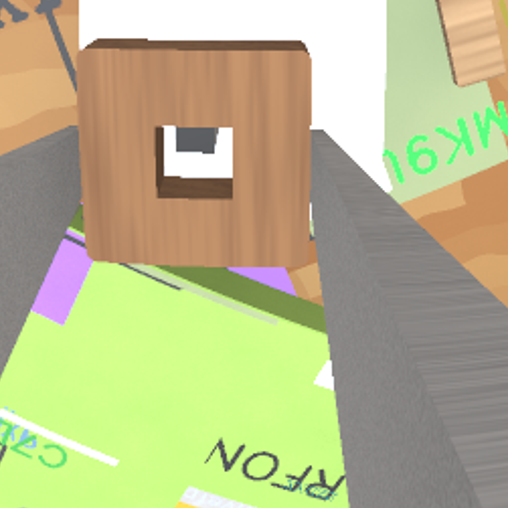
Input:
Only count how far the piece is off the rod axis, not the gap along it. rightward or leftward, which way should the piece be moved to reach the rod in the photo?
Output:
leftward

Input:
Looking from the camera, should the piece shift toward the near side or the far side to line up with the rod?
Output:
Far side
